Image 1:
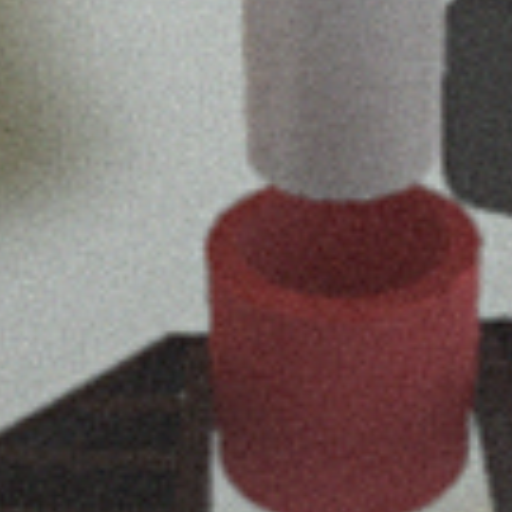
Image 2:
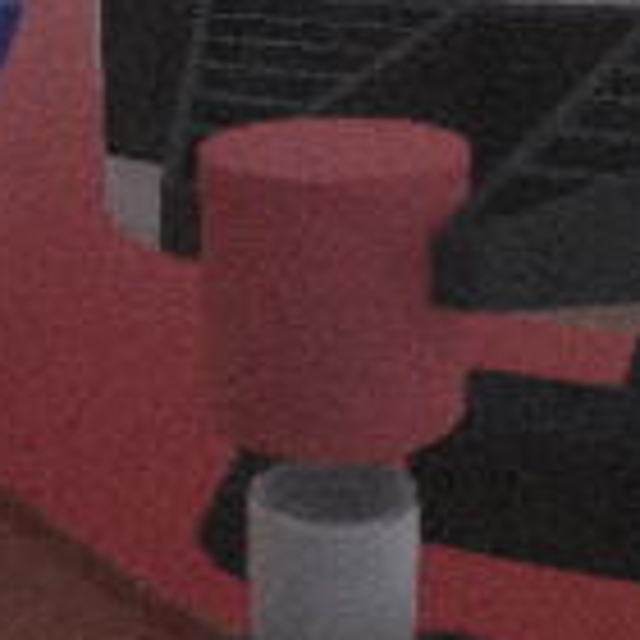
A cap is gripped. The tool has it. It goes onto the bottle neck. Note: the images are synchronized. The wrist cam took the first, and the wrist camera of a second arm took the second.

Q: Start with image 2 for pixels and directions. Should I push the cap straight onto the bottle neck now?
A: Yes. It's lined up and straight, so slide it straight on.
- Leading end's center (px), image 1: (343, 238)
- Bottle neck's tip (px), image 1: (343, 152)
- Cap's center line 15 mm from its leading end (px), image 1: (343, 394)
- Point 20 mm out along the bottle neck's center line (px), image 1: (343, 373)
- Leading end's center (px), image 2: (334, 408)
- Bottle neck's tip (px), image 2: (334, 490)
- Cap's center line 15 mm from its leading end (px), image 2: (334, 219)
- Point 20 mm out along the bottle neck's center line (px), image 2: (334, 248)
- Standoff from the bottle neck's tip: 7.2 mm
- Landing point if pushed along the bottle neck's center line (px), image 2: (334, 490)
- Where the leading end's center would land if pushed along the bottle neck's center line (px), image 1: (343, 152)
